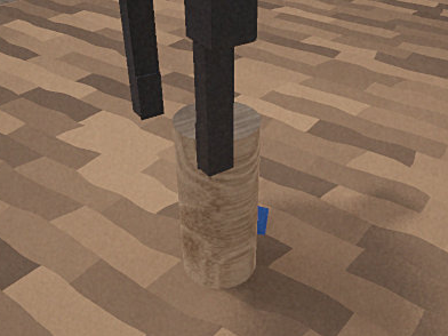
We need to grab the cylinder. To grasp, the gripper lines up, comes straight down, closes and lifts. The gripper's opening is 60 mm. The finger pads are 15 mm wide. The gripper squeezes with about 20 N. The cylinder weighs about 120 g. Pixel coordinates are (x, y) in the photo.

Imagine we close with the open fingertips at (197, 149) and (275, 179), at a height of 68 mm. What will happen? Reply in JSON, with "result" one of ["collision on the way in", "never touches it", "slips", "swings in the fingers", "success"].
{"result": "slips"}
